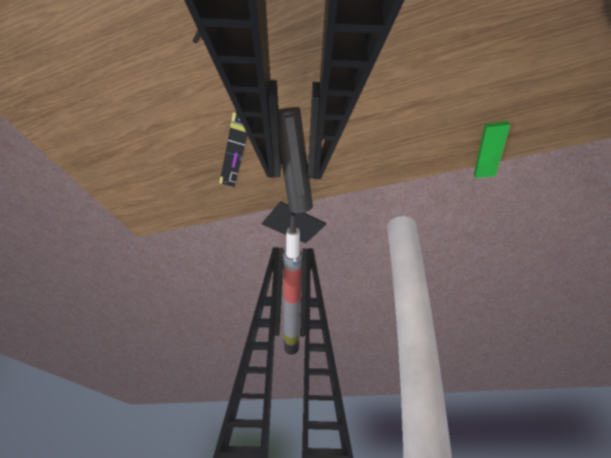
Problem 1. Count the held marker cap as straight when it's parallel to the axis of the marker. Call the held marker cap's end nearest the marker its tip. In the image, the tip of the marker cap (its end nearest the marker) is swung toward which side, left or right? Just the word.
right

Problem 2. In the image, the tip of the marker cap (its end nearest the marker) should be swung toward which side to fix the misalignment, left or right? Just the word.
left

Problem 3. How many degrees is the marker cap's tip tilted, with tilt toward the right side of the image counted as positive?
9°

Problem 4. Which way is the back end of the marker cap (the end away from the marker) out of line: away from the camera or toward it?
Away from the camera

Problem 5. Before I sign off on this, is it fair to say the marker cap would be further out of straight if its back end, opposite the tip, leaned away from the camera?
Yes

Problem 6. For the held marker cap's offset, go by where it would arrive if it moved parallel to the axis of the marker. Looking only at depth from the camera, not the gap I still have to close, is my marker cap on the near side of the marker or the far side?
It's on the far side.

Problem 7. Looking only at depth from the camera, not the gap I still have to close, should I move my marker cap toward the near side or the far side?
Toward the near side.

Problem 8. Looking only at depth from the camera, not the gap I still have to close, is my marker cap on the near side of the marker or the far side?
It's on the far side.

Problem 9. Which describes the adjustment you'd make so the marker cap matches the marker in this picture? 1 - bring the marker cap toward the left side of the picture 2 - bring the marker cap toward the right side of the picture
1
